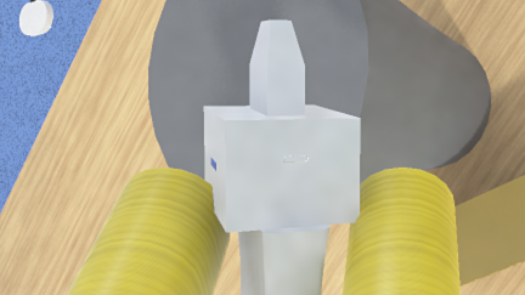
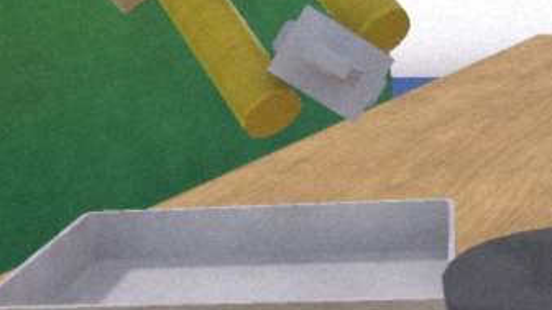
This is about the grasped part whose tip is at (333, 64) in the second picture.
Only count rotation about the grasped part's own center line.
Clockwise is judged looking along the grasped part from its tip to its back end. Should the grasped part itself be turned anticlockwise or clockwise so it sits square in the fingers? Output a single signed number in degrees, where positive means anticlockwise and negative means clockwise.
-23
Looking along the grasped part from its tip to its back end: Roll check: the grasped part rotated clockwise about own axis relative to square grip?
No
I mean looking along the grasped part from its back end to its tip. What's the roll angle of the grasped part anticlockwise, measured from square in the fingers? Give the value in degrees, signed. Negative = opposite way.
-23
